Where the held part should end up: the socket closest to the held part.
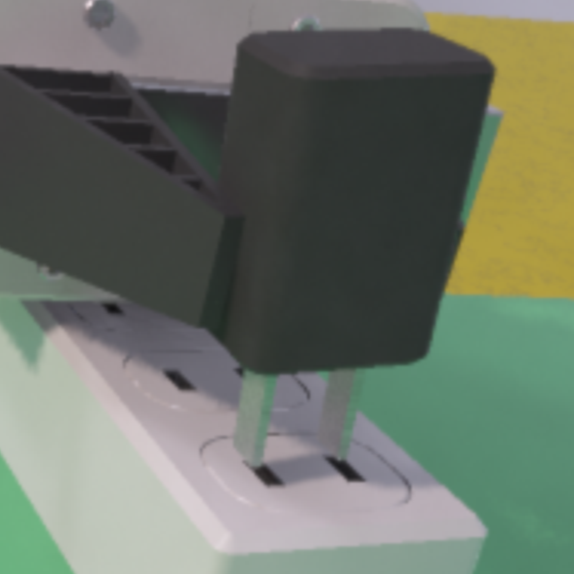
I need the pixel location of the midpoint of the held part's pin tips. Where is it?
(289, 454)
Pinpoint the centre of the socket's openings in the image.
(304, 470)
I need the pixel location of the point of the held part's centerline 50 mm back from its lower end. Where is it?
(358, 86)
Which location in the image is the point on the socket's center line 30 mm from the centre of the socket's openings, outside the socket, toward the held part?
(356, 270)
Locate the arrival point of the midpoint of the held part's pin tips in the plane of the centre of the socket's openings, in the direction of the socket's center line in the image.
(282, 478)
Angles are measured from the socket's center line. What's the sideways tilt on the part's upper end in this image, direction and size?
Left, 3°
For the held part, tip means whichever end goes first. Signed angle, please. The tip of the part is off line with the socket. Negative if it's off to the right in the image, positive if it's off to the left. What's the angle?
-3°
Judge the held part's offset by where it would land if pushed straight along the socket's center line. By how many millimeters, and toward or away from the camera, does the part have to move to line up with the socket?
3.8 mm away from the camera.
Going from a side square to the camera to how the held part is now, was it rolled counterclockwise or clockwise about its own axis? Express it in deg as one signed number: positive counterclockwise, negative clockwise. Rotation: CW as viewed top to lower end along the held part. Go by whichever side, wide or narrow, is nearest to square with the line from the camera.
30
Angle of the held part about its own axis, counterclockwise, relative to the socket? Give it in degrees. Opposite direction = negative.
-2
